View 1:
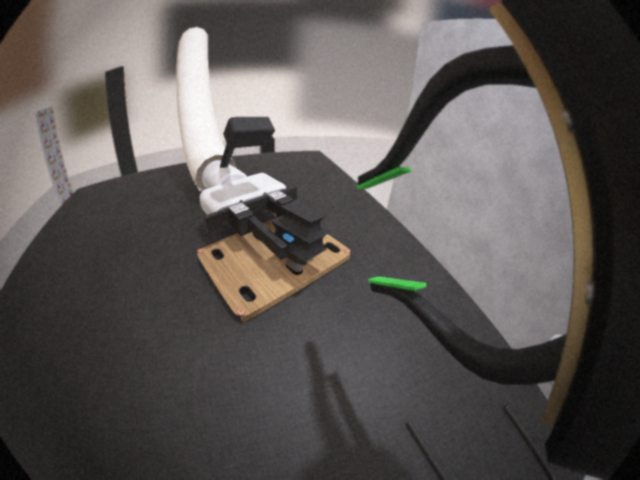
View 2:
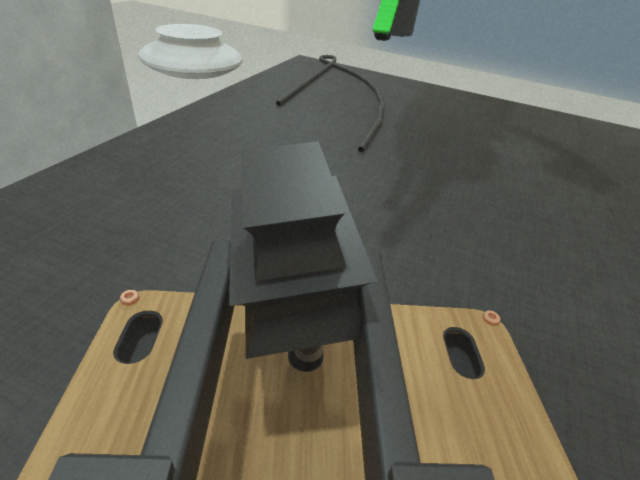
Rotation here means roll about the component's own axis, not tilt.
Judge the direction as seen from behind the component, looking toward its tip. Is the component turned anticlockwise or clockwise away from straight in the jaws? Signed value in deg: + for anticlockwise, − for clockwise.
+9
